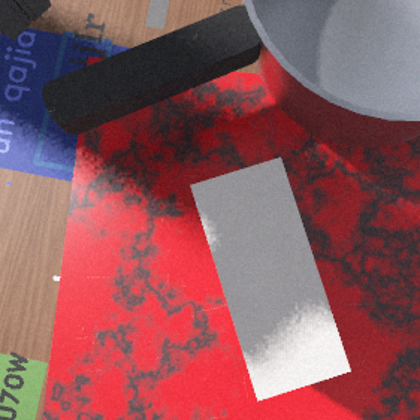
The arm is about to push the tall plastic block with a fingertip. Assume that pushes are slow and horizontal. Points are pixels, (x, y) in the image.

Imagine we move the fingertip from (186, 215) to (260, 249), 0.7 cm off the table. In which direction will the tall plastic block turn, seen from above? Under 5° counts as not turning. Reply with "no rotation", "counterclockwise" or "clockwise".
clockwise
